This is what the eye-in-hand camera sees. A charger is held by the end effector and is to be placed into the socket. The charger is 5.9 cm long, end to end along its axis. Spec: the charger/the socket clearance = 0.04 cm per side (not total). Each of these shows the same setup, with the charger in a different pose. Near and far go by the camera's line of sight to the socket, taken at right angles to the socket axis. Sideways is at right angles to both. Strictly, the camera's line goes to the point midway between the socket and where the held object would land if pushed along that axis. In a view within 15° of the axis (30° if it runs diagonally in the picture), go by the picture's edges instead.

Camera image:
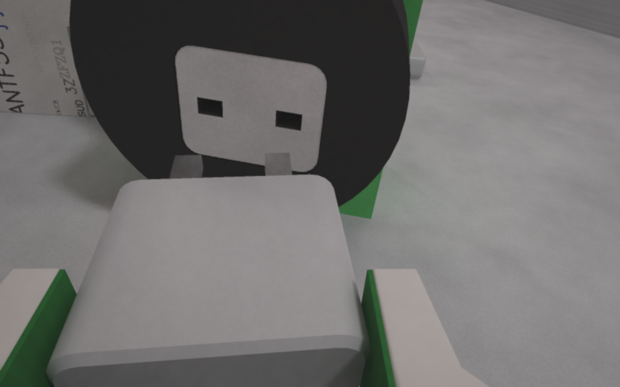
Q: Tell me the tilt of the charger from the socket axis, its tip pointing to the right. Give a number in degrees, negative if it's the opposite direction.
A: -15
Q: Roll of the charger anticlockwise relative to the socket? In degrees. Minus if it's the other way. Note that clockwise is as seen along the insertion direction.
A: 3
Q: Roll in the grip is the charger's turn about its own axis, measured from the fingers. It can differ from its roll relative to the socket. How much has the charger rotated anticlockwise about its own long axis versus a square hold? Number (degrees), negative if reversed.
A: 0
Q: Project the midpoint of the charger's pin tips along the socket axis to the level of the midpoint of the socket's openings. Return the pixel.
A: x=249, y=135

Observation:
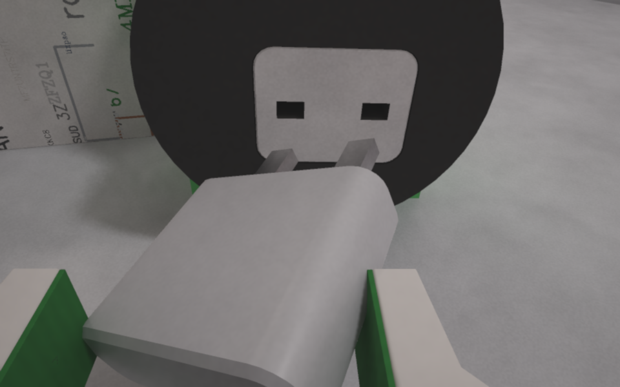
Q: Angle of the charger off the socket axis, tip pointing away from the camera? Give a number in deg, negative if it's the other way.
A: -4
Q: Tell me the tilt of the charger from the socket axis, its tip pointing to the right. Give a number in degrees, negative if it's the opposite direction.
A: 25
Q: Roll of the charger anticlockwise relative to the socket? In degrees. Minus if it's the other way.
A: 25
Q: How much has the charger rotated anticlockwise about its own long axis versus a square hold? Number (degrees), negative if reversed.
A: 27
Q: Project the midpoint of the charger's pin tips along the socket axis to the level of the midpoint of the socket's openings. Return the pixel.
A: x=320, y=125

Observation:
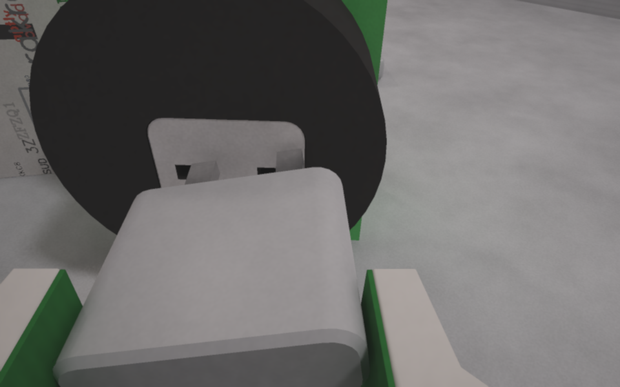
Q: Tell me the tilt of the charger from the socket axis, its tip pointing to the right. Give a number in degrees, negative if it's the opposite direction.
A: -4
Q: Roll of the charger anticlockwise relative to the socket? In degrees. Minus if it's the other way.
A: 9
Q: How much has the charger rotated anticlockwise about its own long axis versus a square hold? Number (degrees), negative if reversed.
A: 10
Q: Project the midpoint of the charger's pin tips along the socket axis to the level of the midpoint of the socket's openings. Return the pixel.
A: x=249, y=156

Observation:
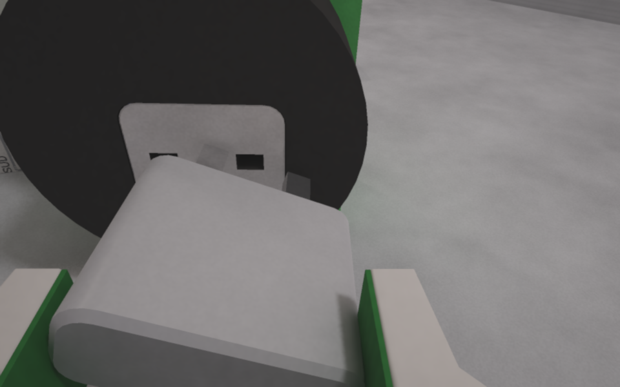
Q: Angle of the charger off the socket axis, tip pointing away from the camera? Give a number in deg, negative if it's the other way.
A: 1
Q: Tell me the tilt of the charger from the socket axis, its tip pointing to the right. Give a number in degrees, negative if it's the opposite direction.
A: 3
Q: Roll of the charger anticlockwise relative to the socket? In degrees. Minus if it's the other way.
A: -20
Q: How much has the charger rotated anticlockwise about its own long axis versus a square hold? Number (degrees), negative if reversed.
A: -20
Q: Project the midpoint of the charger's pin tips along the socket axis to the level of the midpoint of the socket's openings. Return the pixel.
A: x=257, y=162

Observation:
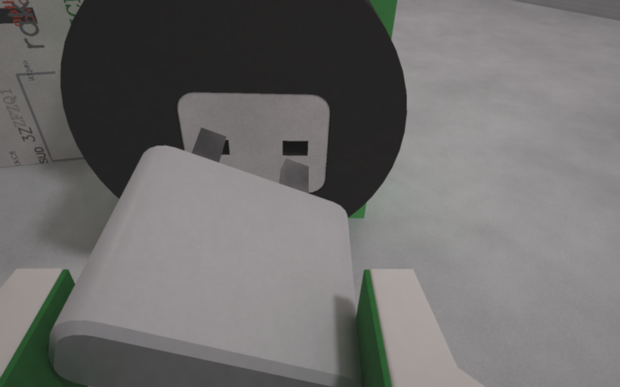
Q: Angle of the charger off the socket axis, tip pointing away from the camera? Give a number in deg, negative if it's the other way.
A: -4
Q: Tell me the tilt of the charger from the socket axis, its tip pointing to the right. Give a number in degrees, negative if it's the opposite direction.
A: 1
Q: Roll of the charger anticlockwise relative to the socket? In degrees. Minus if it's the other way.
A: -22
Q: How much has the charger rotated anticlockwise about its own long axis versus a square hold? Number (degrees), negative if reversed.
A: -22
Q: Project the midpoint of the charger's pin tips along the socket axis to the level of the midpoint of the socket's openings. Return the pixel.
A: x=257, y=131

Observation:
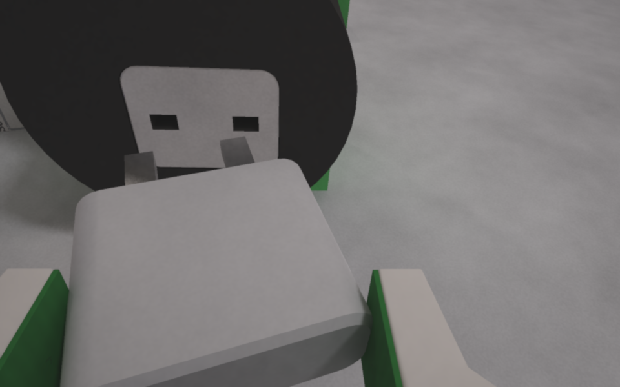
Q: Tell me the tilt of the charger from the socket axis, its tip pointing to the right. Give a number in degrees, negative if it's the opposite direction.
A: -15
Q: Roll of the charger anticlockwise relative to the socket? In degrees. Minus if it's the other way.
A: 1
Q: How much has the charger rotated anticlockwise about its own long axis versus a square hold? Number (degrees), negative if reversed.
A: 0
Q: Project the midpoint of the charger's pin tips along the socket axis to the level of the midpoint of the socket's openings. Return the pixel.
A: x=197, y=116

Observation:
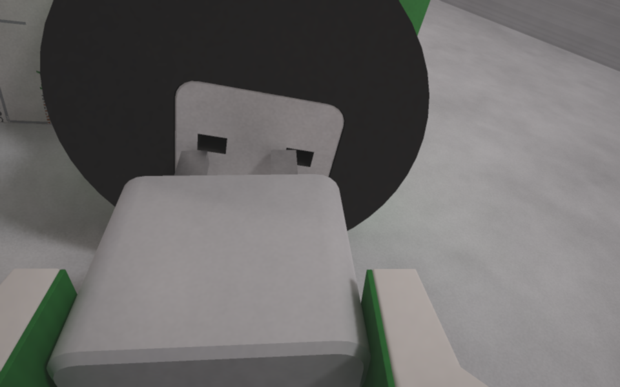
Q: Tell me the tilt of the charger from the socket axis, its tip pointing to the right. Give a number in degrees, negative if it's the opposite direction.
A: -3
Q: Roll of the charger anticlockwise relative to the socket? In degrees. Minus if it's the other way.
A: 10
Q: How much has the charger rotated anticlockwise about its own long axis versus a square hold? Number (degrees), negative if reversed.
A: 0
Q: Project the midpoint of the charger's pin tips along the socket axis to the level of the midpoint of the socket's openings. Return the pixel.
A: x=240, y=154

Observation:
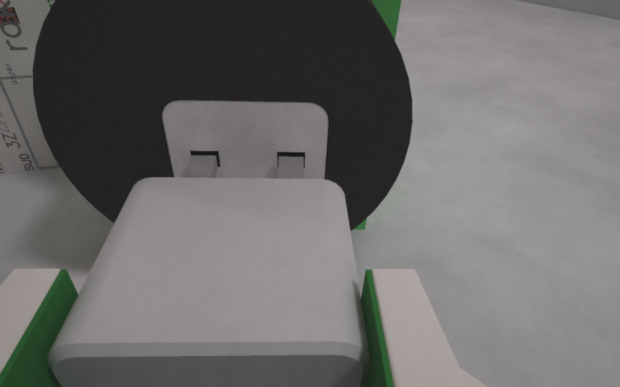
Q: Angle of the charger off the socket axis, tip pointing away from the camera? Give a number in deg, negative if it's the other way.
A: 0
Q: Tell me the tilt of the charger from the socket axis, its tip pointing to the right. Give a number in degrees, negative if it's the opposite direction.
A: 0
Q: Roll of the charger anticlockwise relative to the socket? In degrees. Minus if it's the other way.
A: 0
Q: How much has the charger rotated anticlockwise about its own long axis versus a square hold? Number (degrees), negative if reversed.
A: 0
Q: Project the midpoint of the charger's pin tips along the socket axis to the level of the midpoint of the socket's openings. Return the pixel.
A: x=248, y=159
